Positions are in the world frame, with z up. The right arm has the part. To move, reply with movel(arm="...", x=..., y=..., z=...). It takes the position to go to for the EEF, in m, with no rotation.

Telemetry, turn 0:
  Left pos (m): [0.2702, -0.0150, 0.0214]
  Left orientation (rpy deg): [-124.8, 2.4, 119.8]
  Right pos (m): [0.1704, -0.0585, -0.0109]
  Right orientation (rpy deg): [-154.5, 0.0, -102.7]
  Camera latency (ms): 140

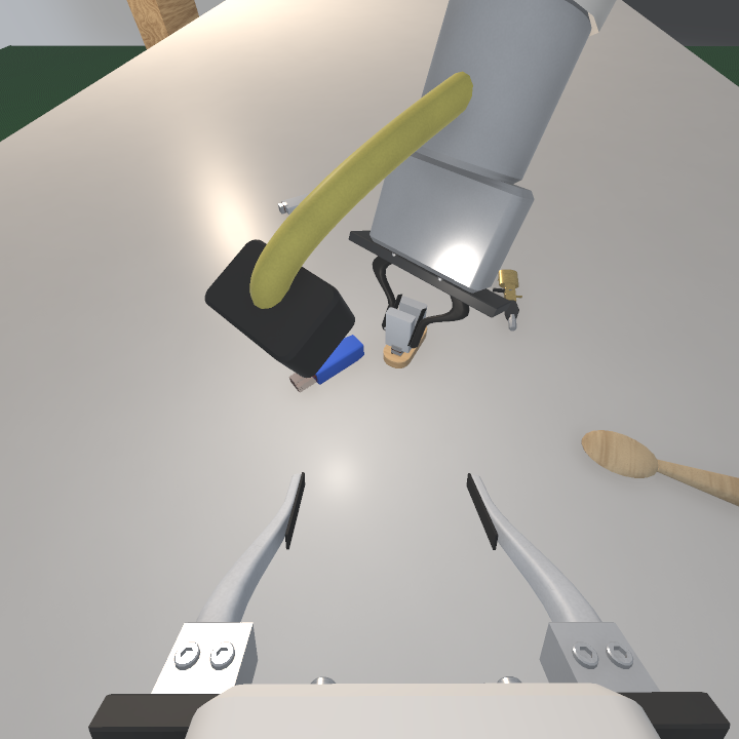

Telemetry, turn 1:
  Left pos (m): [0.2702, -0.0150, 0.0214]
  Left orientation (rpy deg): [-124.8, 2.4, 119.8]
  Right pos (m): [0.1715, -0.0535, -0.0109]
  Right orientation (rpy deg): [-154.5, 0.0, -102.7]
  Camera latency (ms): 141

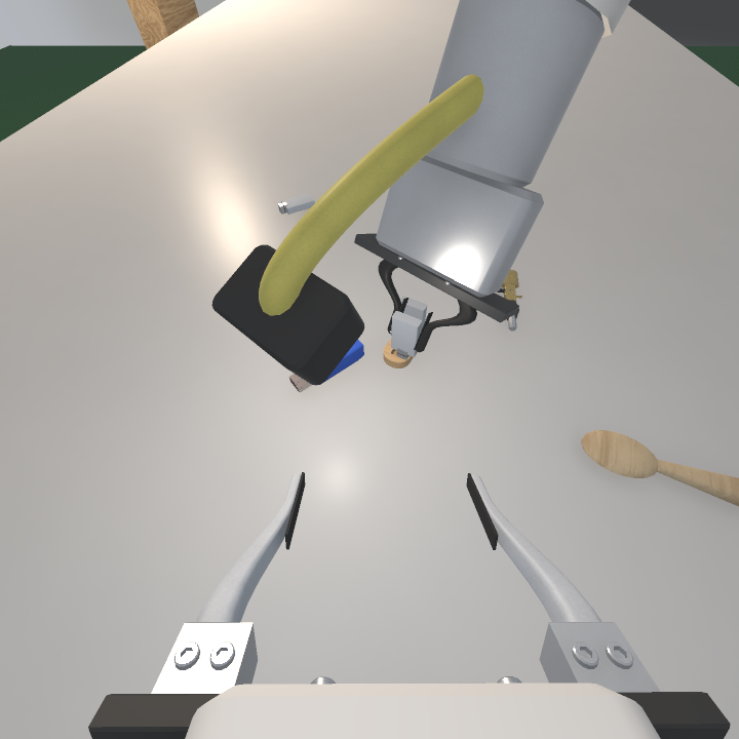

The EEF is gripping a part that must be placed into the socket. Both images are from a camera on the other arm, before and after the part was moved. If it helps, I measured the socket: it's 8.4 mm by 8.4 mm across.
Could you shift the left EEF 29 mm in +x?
movel(arm="left", x=0.2992, y=-0.0150, z=0.0214)
